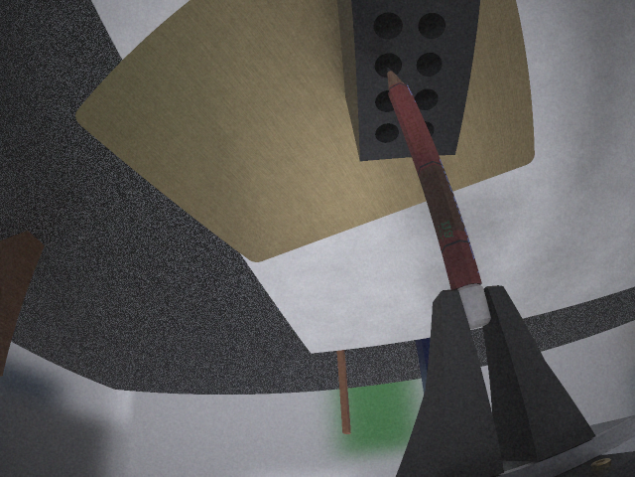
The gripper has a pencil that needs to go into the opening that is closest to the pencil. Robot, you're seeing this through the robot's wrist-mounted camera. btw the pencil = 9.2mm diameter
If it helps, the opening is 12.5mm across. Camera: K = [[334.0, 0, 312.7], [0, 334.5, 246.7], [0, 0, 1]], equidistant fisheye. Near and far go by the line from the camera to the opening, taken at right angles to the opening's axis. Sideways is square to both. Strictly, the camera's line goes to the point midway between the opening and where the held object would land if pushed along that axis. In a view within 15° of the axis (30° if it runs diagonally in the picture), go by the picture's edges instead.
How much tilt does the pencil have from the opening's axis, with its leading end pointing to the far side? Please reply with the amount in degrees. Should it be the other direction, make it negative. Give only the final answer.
-10

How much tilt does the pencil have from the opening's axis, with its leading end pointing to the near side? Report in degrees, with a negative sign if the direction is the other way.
10

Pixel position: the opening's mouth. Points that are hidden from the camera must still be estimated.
x=388, y=65

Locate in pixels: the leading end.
x=388, y=68

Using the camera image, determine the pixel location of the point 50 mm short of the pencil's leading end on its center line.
x=423, y=150

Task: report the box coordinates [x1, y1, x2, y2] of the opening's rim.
[374, 53, 401, 77]

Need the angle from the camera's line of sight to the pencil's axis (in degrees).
38°

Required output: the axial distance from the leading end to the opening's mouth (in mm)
3 mm

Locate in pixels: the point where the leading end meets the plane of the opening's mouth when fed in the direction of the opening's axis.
x=386, y=65

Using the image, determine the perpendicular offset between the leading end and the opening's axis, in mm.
1 mm
